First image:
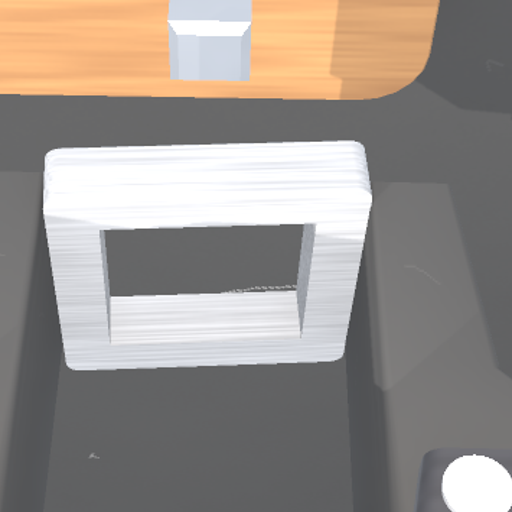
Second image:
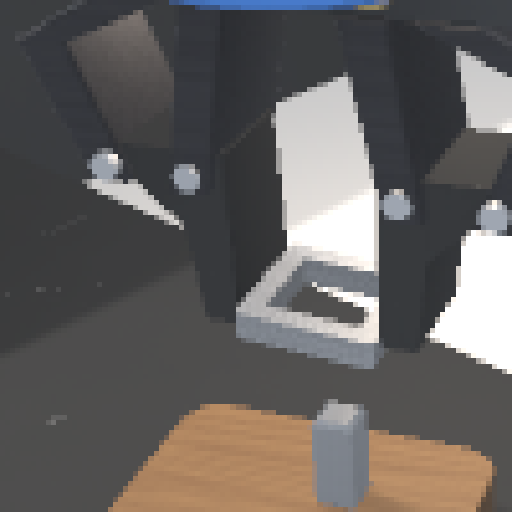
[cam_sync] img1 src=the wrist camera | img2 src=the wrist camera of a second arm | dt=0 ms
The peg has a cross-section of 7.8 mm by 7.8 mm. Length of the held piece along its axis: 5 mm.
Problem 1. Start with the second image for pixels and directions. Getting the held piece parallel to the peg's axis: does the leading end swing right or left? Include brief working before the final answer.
Leading end at x=330, y=316
10 mm back along its center line: x=331, y=266
If it were straight, that would be at x=327, y=265
The difference has a component of 3.6 px right
At about 5.94 px/mm, that's 3.6 / 5.94 = 0.6 mm
Its tail end leans asin(0.6 / 10) = 3° that way, so its leading end points left
So: right
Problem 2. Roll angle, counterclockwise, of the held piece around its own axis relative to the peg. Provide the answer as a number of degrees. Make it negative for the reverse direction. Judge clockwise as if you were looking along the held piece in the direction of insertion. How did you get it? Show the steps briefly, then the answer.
Across its leading end, its midline runs from x=264, y=301 to x=399, y=332
Matched to the peg, that would run from x=264, y=301 to x=399, y=331
So it's rolled about 1° clockwise
So: -1
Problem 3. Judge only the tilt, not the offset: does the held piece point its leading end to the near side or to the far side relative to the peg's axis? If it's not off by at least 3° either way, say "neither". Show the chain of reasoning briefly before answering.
If it were straight, the held piece would be seen about 59° from end-on
It's seen about 57° from end-on
Its tail end leans 59 - 57 = 2° to the near side, so its leading end points to the far side
So: neither
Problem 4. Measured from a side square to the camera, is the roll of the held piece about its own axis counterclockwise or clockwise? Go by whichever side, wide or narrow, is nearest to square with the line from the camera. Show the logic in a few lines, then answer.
Across its leading end, its midline runs from x=264, y=301 to x=399, y=332
Square to the camera, that would run from x=258, y=315 to x=403, y=317
So it's rolled about 22° clockwise
So: clockwise
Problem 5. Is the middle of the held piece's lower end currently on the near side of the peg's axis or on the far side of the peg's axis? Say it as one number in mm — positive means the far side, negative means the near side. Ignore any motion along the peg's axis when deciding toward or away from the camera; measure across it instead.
-0.8
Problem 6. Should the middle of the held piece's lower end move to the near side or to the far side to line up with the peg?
far side
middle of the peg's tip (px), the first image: x=209, y=58
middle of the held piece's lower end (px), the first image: x=204, y=238
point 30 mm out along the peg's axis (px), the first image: x=200, y=322
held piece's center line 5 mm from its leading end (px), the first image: x=207, y=286
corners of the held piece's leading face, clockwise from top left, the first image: x=43, y=146, x=366, y=137, x=336, y=313, x=68, y=322
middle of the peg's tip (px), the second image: x=338, y=413
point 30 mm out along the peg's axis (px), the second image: x=329, y=267
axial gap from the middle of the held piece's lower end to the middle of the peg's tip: 20.9 mm
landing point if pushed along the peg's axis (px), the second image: x=337, y=415
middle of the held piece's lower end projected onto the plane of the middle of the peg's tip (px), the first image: x=210, y=64
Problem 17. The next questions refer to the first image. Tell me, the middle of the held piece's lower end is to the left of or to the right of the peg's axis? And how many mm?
right, 0.1 mm
